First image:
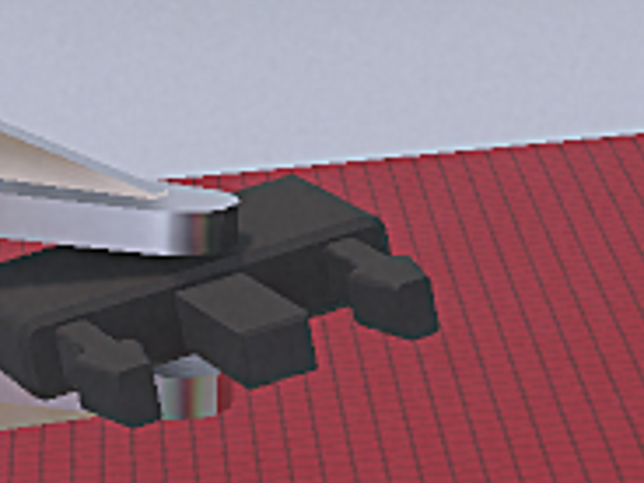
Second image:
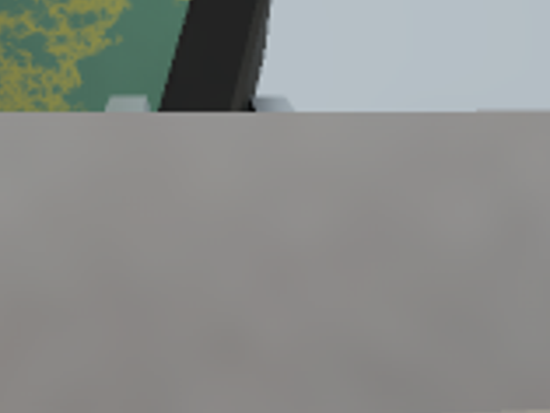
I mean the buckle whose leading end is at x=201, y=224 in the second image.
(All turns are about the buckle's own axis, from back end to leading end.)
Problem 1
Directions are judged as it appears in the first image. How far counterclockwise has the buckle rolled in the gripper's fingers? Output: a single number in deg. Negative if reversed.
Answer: 13
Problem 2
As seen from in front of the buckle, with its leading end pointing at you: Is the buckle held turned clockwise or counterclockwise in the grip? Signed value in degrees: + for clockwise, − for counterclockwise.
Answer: -13
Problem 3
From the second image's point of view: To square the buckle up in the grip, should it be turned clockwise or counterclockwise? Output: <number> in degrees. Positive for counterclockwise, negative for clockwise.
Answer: 13
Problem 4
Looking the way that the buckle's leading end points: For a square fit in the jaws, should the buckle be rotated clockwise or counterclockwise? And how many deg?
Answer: Counterclockwise, 13°
